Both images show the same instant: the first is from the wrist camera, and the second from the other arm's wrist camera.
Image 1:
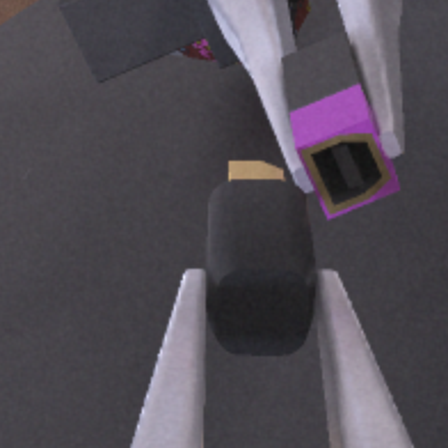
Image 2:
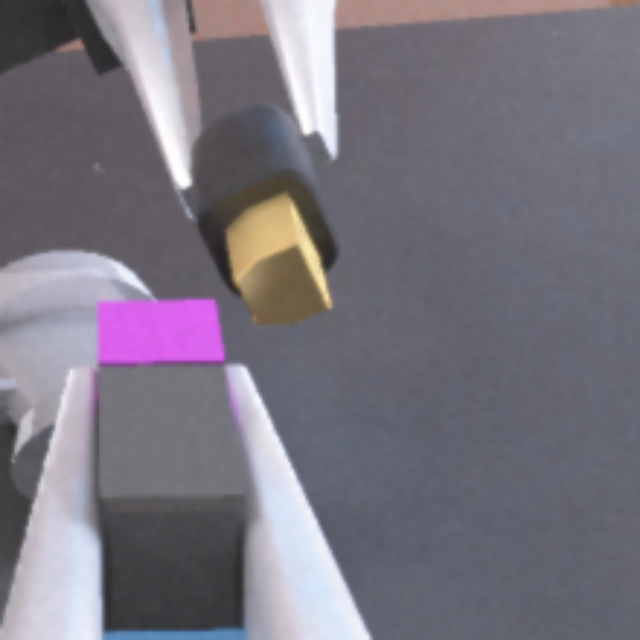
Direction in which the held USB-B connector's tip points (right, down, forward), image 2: [0.02, 0.34, -0.94]
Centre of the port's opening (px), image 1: [348, 169]
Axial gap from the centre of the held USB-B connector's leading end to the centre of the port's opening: 5 mm
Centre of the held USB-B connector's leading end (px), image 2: [280, 289]

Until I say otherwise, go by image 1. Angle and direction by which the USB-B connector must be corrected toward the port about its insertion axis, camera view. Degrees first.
25° counterclockwise
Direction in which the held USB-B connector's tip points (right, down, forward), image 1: [-0.03, -0.27, 0.96]
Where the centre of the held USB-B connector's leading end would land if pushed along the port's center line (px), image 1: [254, 173]
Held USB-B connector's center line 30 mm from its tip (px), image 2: [254, 170]
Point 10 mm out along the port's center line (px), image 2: [152, 314]
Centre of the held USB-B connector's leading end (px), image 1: [255, 188]
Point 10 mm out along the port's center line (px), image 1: [355, 201]
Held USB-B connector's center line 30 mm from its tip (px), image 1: [260, 289]
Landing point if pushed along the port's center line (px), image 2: [285, 309]
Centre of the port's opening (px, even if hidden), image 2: [156, 357]

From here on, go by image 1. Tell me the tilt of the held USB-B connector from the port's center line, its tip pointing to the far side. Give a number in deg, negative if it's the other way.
+2

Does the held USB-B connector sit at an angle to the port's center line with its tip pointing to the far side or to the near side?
Far side

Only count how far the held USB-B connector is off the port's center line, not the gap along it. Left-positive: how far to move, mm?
-13 mm

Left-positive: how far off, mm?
13 mm

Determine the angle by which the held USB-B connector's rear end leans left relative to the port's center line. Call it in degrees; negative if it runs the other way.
+1

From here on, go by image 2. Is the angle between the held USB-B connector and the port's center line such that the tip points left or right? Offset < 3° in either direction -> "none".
none

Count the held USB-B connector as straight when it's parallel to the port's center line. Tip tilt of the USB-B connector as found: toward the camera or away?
As found, the tip is tilted 2° away from the camera.

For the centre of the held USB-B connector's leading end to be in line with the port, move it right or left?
Left

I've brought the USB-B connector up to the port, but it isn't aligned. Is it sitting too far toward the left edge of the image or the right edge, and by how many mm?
The right edge, 13 mm
